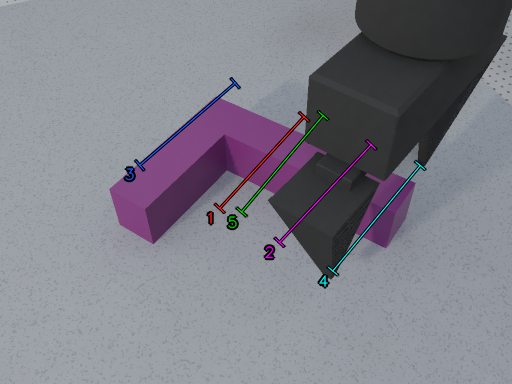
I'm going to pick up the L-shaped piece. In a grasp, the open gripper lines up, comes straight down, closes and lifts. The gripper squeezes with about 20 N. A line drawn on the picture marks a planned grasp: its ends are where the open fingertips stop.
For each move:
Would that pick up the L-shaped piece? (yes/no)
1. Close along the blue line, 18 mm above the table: no
